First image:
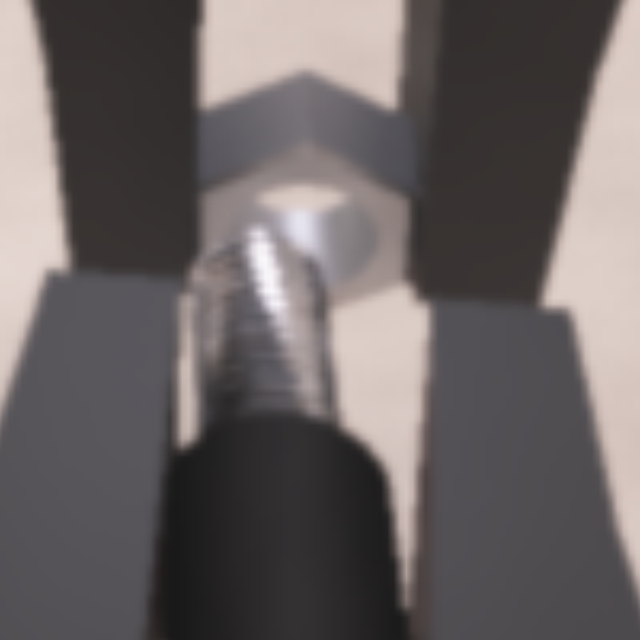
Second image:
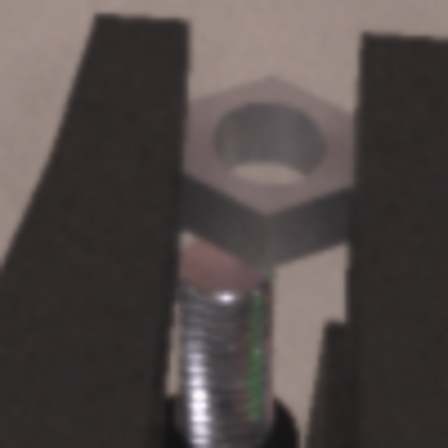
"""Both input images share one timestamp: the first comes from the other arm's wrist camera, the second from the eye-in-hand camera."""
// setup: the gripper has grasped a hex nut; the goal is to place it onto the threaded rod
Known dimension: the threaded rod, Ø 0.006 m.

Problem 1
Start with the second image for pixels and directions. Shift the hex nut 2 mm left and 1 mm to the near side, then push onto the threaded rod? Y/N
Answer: No. Swing the hex nut's back end 7 degrees to the far side, pivoting on its leading end. Then make that move, and slide it straight on.
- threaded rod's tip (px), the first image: (256, 282)
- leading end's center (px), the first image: (303, 239)
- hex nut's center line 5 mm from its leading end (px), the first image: (300, 161)
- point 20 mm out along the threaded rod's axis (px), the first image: (234, 22)
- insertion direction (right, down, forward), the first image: [-0.08, 0.51, -0.86]
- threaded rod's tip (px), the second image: (225, 263)
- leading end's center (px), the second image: (265, 203)
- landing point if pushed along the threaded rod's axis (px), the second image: (265, 256)
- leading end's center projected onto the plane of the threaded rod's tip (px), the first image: (309, 298)

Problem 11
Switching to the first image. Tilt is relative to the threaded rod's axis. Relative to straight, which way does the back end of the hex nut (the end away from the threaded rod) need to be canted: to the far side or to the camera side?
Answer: Far side
